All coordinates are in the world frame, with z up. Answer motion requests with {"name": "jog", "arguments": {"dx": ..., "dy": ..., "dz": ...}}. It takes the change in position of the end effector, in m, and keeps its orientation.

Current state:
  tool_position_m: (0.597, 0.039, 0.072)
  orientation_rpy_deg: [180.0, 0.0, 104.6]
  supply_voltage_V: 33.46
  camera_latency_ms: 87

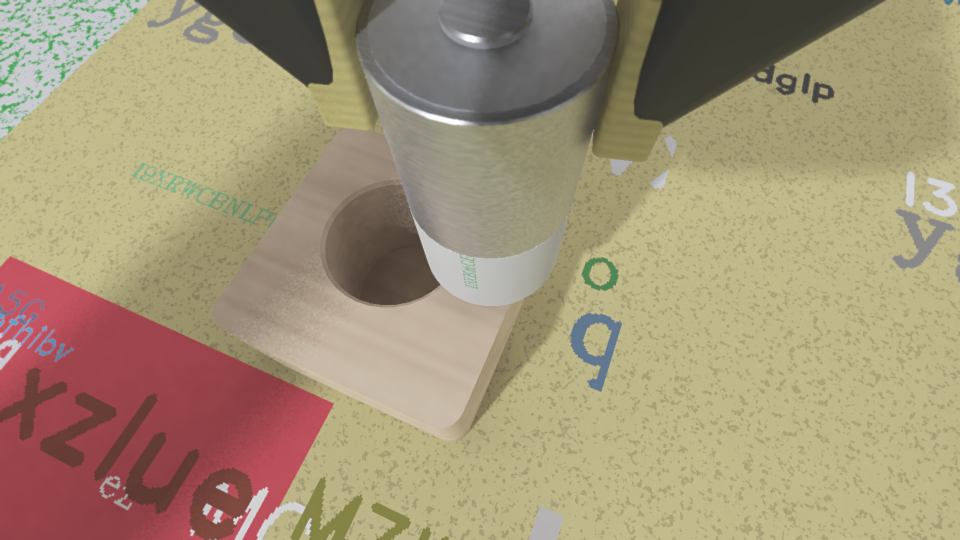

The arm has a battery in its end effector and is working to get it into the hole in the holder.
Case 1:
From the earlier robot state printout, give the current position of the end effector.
(0.597, 0.039, 0.072)
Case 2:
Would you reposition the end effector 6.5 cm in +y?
{"name": "jog", "arguments": {"dx": 0.000, "dy": 0.065, "dz": 0.000}}
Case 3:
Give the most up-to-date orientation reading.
[180.0, 0.0, 104.6]
